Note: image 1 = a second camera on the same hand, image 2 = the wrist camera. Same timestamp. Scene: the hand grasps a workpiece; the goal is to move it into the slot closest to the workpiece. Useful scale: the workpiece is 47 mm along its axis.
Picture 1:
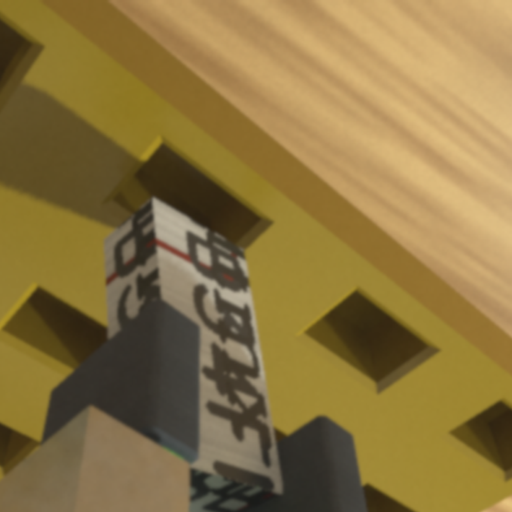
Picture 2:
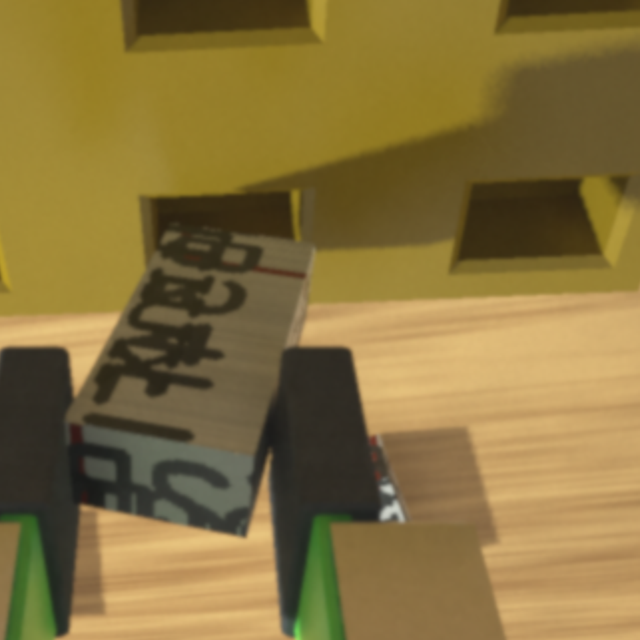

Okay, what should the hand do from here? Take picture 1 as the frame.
Swing the workpiece's back end 7 degrees to the left and 15 degrees toward the viewer, pivoting on its tip. Twist it 3 degrees anticlockwise, as seen from its back end. Shift the workpiece 2.0 mm to the right. Then push it straight in.
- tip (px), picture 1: (175, 245)
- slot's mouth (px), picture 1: (187, 214)
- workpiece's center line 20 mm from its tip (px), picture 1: (185, 340)
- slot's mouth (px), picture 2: (227, 239)
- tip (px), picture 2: (239, 271)
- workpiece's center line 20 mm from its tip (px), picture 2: (209, 346)
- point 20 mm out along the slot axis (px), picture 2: (232, 322)
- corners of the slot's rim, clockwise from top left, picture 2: (149, 203), (304, 196), (300, 273), (155, 279)
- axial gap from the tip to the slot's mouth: 9.8 mm
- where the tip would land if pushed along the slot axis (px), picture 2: (236, 232)
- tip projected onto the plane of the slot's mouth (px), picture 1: (177, 214)
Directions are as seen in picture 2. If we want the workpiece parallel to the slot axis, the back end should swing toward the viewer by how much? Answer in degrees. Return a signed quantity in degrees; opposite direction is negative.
-8
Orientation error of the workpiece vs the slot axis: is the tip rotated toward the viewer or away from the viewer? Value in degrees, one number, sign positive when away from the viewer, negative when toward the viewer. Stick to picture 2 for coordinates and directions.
8
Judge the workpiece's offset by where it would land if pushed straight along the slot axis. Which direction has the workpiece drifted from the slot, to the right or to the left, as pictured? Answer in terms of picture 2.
It has drifted to the right.
